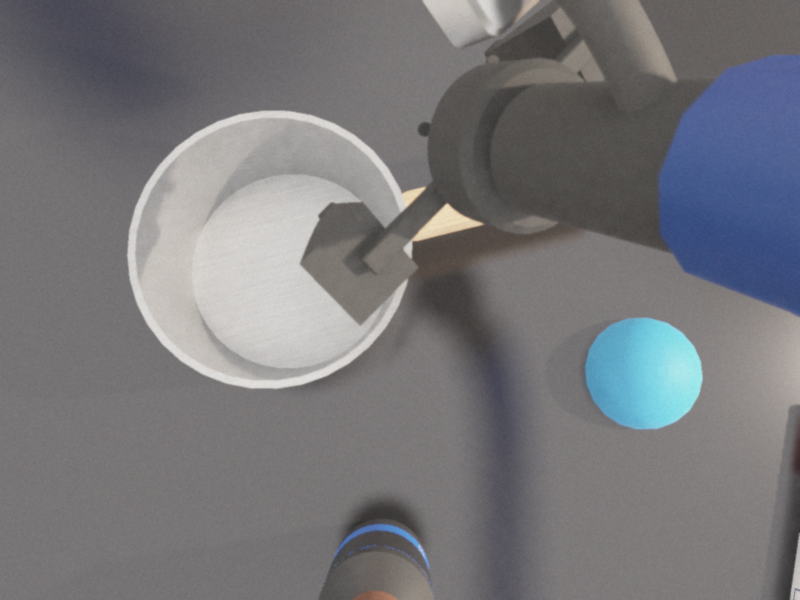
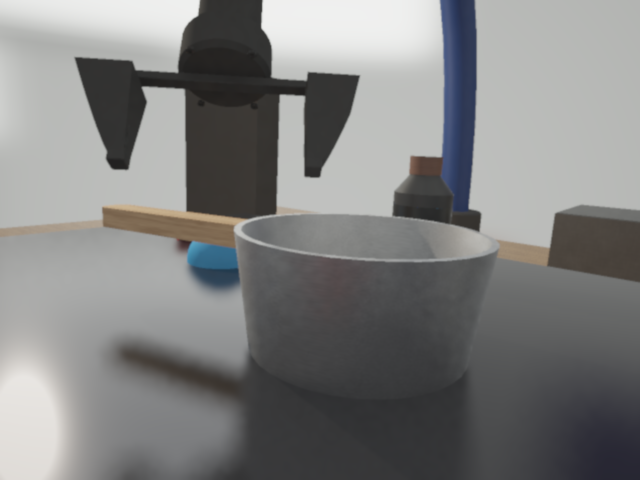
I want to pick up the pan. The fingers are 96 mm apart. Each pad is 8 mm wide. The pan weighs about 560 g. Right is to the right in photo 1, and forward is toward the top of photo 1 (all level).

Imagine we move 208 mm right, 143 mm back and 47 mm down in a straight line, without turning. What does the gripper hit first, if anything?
Nothing
